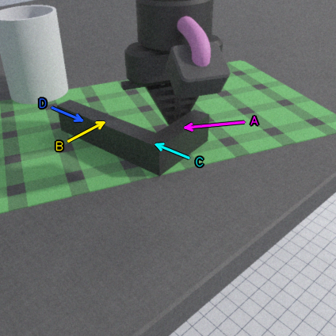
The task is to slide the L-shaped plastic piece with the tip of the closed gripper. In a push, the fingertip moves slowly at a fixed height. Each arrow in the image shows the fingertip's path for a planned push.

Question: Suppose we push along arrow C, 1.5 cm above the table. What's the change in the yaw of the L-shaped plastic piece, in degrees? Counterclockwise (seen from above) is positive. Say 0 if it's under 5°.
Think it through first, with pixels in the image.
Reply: The push goes from (188, 157) to (156, 144).
In the image, it goes mostly left.
The center of mass is at (131, 135).
The push's line passes through the center of mass.
Pushing left, through the center of mass, slides it with almost no turn.
Answer: 0
